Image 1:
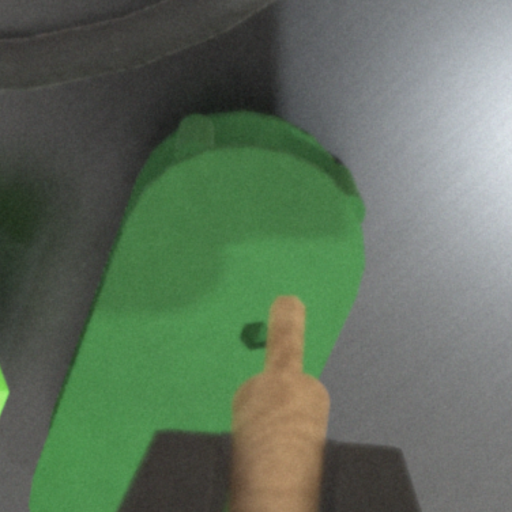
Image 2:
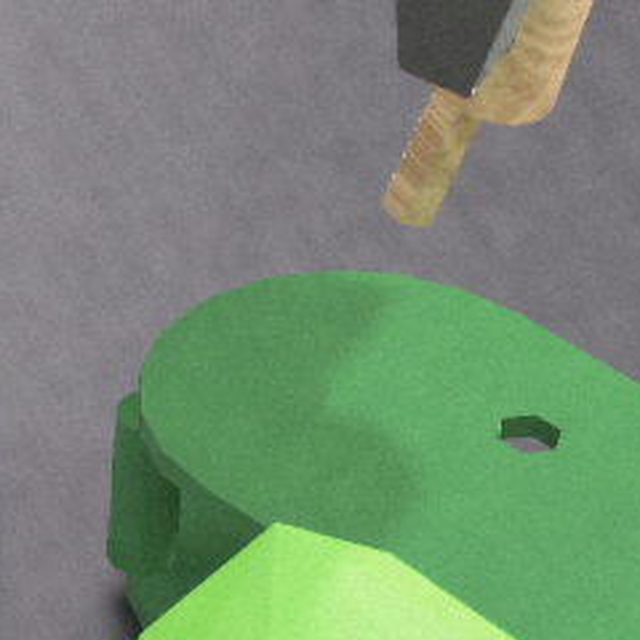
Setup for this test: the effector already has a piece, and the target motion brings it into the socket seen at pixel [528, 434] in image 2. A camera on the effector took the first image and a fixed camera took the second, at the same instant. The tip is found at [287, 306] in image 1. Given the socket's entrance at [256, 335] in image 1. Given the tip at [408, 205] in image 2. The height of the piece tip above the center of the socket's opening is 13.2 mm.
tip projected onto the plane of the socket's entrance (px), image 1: [280, 258]

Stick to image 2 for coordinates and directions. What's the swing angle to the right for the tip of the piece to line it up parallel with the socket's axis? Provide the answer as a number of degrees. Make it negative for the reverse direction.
14.4

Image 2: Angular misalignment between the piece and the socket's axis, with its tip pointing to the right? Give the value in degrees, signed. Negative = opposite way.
-14.4
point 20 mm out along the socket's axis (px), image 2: [563, 191]

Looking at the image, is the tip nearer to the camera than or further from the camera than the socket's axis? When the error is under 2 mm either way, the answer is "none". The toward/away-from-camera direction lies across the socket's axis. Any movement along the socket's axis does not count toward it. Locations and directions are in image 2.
further

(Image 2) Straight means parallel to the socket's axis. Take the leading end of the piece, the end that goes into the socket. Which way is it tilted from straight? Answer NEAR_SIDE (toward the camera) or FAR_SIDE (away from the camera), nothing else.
FAR_SIDE

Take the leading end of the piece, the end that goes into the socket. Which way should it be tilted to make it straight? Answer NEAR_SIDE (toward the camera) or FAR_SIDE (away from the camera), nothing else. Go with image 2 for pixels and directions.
NEAR_SIDE
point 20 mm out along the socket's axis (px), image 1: [262, 424]
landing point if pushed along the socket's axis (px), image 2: [390, 363]
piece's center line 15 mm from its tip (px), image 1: [280, 408]
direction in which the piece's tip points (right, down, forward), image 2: [-0.34, 0.58, 0.74]
